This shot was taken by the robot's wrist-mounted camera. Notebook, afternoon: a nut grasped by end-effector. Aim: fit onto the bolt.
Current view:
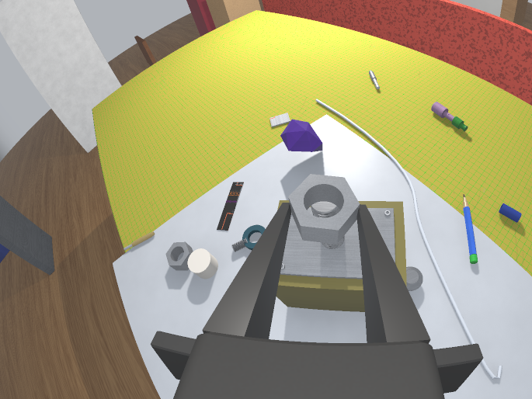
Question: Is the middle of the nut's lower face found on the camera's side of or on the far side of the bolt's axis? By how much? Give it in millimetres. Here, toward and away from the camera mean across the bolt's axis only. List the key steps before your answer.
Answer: Leading end at x=323, y=216, bolt at x=324, y=199
Gap along the axis ≈ 12.2 mm
Pushed straight on, it lands at x=326, y=227
Its miss has a component of 26.9 px towards the camera
Scale that way ≈ 1.38 px/mm
Offset = 26.9 / 1.38 = 19.5 mm
=> Camera's side, 19.5 mm
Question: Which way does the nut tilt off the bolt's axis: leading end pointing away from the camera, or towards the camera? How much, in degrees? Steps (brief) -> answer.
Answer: If it were straight, the nut would be seen about 31° from end-on
It's seen about 29° from end-on
Its rear end leans 31 - 29 = 2° towards the camera, so its leading end points away from the camera
=> Away, 2°
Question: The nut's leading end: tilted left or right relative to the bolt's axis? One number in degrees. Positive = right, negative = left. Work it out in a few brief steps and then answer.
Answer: Leading end at x=323, y=216
10 mm back along its center line: x=323, y=207
If it were straight, that would be at x=321, y=207
The difference has a component of 2.1 px right
At about 1.89 px/mm, that's 2.1 / 1.89 = 1.1 mm
Its rear end leans asin(1.1 / 10) = 6° that way, so its leading end points left
=> -6
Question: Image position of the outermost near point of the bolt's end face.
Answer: x=327, y=211
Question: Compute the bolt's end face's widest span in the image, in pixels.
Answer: 28 px
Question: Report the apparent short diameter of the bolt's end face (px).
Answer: 23 px
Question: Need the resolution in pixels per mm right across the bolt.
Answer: 1.6
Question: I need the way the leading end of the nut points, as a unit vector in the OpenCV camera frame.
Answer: [0.03, 0.56, 0.83]
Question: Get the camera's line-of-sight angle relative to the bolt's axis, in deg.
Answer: 35°
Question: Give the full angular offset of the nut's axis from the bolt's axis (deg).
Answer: 7°
